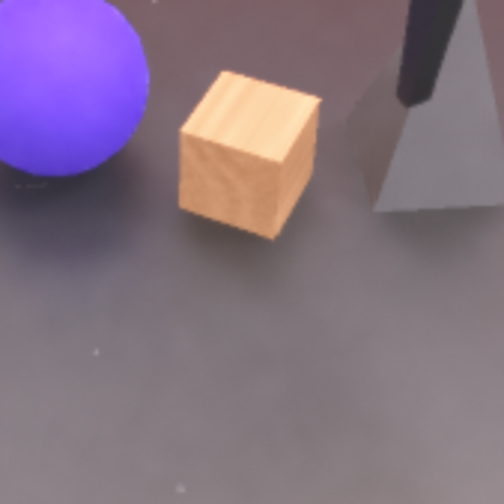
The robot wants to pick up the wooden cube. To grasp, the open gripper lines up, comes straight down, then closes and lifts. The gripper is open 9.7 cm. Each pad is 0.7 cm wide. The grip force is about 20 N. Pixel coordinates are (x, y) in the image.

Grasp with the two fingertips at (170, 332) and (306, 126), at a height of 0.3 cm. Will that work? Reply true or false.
true
